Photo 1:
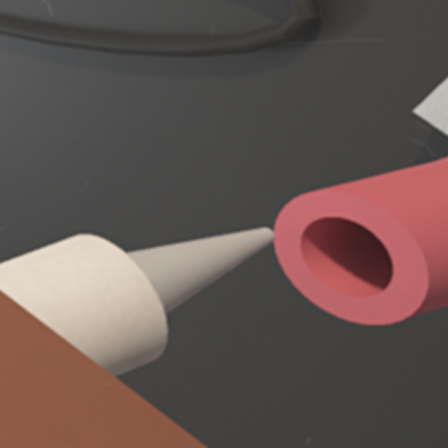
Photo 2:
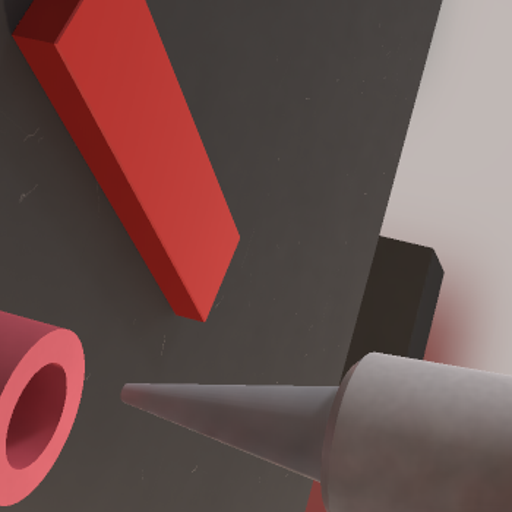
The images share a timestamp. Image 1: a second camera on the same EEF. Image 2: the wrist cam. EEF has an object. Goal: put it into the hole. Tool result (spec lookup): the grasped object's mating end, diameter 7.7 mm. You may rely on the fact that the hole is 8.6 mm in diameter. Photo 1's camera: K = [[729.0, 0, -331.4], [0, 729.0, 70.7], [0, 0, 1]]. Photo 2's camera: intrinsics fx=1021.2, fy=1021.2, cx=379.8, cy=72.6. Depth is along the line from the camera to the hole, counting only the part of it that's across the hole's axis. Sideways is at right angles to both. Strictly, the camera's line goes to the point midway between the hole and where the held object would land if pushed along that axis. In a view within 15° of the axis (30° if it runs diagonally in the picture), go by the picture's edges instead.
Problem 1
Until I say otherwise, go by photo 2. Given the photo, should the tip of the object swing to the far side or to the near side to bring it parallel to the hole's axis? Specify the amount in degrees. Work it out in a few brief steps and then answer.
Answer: If it were straight, the object would be seen about 68° from end-on
It's seen about 60° from end-on
Its rear end leans 68 - 60 = 8° to the near side, so its tip points to the far side
=> 8° to the near side

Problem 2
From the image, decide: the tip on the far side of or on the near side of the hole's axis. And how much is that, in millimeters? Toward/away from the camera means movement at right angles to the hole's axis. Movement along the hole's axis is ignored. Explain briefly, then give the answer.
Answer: Photo 2: tip at (125, 392), hole at (37, 415)
Photo 1: tip at (267, 234), hole at (344, 256)
Let g be the gap along the axis, d the offset away from photo 2's camera, and s the offset downward in photo 2
s ≈ -3.6 mm
In photo 2 it looks 6.1 mm out along the axis: 0.9 g + 0.44 d + 0.01 s = 6.1
In photo 1 it looks -4.1 mm across the axis (down is positive): -0.88 d + 0.47 s = -4.1
Solving: g = 5.5 mm, d = 2.7 mm
=> 2.7 mm to the far side

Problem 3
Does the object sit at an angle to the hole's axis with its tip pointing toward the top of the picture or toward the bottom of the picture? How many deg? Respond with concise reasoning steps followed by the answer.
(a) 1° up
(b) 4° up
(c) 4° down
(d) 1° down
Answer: Tip at (125, 392)
30 mm back along its center line: (470, 462)
If it were straight, that would be at (471, 492)
The difference has a component of 27.3 px toward the top of the picture
At about 13.89 px/mm, that's 27.3 / 13.89 = 2.0 mm
Its rear end leans asin(2.0 / 30) = 4° that way, so its tip points toward the bottom of the picture
=> c
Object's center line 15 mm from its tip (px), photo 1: (157, 278)
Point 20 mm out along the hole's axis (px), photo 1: (203, 296)
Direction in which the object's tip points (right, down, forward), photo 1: [0.94, -0.26, 0.20]
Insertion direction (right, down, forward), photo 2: [-0.95, -0.19, 0.23]
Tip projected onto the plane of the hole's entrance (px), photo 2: (68, 375)
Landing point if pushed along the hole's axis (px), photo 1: (304, 225)
